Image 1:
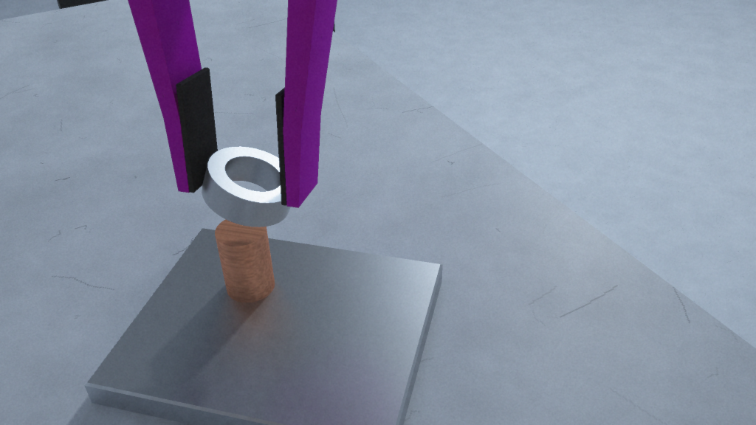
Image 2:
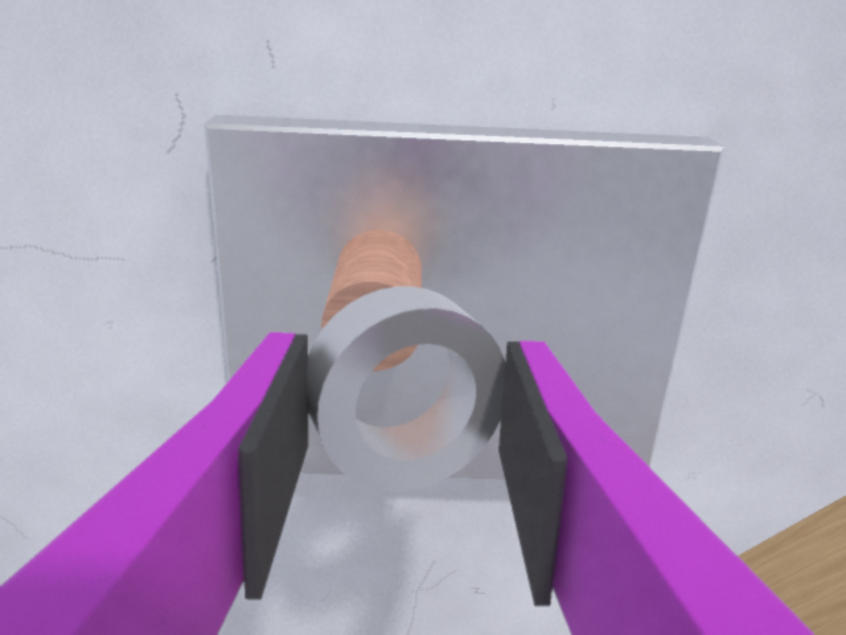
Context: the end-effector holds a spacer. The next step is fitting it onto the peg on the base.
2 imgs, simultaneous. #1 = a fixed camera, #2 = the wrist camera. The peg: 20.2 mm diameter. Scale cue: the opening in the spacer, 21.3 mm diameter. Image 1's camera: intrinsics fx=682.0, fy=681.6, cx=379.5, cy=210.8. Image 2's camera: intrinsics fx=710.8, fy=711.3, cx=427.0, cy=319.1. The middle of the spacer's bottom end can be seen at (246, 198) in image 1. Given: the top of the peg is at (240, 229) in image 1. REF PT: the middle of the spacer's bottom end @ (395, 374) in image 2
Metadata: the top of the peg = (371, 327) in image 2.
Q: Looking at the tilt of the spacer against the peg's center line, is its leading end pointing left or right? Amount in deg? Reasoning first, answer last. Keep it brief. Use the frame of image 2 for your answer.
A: Leading end at (395, 374)
10 mm back along its center line: (413, 399)
If it were straight, that would be at (393, 405)
The difference has a component of 20.1 px right
At about 5.97 px/mm, that's 20.1 / 5.97 = 3.4 mm
Its back end leans asin(3.4 / 10) = 20° that way, so its leading end points left
So: left, 20°
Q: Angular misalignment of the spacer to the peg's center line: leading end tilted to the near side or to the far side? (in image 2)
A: far side
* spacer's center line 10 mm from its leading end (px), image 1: (252, 177)
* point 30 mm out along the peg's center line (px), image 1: (229, 165)
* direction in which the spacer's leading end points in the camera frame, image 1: [-0.34, 0.76, 0.56]
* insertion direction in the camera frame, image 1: [0.02, 0.80, 0.60]
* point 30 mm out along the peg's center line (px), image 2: (360, 411)
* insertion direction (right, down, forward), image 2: [-0.01, -0.45, 0.90]
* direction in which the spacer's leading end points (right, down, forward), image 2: [-0.36, -0.34, 0.87]
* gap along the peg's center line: 16.7 mm
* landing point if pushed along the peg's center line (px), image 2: (397, 331)
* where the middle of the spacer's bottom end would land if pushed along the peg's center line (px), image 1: (252, 232)
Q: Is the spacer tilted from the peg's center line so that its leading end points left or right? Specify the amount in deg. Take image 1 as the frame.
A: left, 20°
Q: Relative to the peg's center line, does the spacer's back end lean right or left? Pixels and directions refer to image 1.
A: right
